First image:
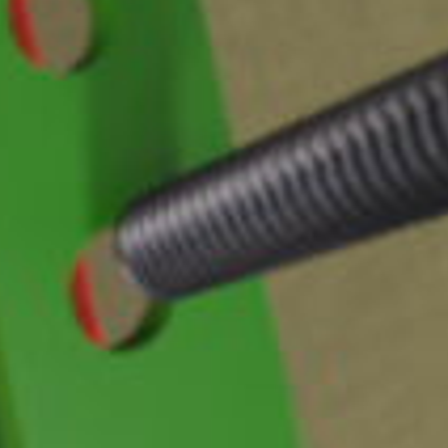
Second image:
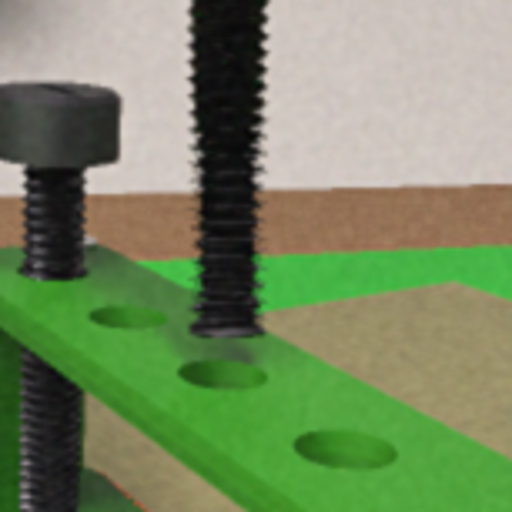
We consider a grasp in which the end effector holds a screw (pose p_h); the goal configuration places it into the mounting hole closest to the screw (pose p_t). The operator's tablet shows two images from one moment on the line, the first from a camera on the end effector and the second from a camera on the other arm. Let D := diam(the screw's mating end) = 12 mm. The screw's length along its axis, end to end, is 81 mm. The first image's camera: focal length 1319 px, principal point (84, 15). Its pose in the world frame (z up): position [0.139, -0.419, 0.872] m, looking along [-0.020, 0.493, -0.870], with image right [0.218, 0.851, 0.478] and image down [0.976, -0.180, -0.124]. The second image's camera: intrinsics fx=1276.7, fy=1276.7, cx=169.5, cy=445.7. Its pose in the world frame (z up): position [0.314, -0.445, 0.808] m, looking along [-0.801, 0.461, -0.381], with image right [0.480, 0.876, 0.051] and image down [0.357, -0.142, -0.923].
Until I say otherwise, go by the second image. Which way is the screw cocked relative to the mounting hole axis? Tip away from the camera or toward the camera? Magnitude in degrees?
12 degrees toward
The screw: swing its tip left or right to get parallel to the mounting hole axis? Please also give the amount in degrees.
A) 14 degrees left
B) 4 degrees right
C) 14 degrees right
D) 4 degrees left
D
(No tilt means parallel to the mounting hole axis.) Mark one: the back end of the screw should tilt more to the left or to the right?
right
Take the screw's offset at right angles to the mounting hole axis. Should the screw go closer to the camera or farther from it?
Closer
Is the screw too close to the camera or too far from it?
Too far
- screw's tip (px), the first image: (159, 247)
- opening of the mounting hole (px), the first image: (123, 289)
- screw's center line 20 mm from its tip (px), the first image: (270, 203)
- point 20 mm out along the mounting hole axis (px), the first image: (231, 301)
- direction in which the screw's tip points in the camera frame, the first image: [-0.47, 0.34, 0.81]
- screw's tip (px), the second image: (227, 335)
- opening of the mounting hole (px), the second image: (222, 374)
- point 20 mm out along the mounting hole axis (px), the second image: (232, 238)
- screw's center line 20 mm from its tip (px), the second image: (227, 196)
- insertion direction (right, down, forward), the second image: [-0.05, 0.92, 0.38]
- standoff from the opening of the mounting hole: 4.5 mm
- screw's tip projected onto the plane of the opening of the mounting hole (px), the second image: (225, 364)
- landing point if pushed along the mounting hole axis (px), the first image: (137, 245)
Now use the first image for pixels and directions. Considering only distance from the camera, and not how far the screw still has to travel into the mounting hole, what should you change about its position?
Move it closer to the camera
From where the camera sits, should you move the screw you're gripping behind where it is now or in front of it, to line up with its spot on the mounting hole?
In front
